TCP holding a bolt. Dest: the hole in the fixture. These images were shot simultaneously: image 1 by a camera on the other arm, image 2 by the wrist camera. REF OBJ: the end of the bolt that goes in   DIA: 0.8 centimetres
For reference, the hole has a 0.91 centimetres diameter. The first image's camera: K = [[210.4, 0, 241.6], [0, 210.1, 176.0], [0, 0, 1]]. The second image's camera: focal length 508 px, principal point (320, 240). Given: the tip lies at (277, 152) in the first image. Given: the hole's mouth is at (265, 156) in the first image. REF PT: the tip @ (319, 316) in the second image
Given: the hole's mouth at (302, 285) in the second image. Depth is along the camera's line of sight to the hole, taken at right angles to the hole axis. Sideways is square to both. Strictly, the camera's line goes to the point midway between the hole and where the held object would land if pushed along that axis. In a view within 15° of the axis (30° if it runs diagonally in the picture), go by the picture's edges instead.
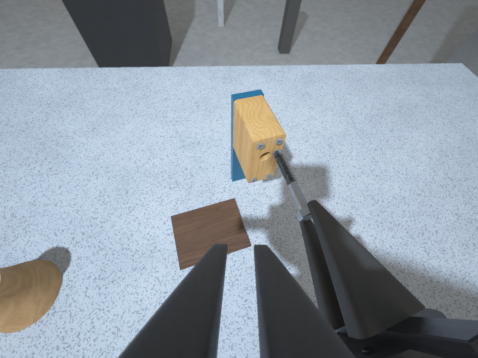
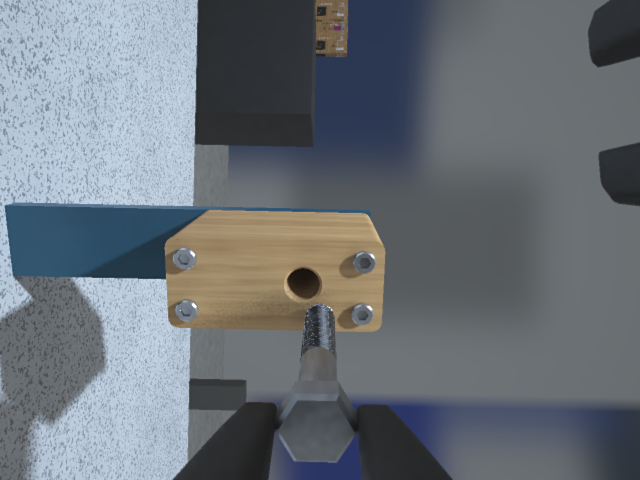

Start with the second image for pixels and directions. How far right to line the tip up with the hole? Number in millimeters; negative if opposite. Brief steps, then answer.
Tip at (319, 316), hole at (302, 285)
Gap along the axis ≈ 2.0 mm
Pushed straight in, it lands at (319, 314)
Its miss has a component of 19.0 px right
Scale that way ≈ 3.69 px/mm
Offset = 19.0 / 3.69 = 5.1 mm
So: -5.1
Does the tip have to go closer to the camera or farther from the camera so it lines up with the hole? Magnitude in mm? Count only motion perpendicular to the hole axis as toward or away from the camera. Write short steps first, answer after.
The second image: tip at (319, 316), hole at (302, 285)
The first image: tip at (277, 152), hole at (265, 156)
Let g be the gap along the axis, d the offset away from the second image's camera, and s the offset to the right in the second image
s ≈ 5.1 mm
In the second image it looks 7.9 mm out along the axis: 0.31 g + 0.95 d - 0.06 s = 7.9
In the first image it looks 1.1 mm out along the axis: 0.86 g + 0.23 d - 0.47 s = 1.1
Solving: g = 1.9 mm, d = 8.0 mm
So: Closer, 8.0 mm
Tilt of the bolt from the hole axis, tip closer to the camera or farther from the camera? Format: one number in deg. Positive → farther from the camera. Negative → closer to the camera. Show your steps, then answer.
If it were straight, the bolt would be seen about 21° from end-on
It's seen about 20° from end-on
Its back end leans 21 - 20 = 1° closer to the camera, so its tip points farther from the camera
So: 1
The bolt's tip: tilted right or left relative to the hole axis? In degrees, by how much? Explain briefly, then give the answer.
Tip at (319, 316)
50 mm back along its center line: (316, 417)
If it were straight, that would be at (317, 423)
The difference has a component of 1.6 px left
At about 5.79 px/mm, that's 1.6 / 5.79 = 0.3 mm
Its back end leans asin(0.3 / 50) = 0° that way
So: 0°
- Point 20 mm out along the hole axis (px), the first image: (275, 177)
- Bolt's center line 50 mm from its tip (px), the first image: (306, 211)
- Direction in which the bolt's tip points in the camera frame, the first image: [-0.30, -0.82, 0.48]
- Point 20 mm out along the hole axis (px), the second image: (299, 311)
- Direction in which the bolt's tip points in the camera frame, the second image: [0.01, -0.20, 0.98]
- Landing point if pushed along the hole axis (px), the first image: (276, 150)
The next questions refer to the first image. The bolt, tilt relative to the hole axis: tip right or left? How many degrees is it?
Right, 1°
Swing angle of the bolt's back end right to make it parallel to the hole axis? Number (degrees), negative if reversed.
1
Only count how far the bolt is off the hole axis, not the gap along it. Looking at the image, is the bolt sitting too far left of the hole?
No
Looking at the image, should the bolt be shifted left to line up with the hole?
Yes
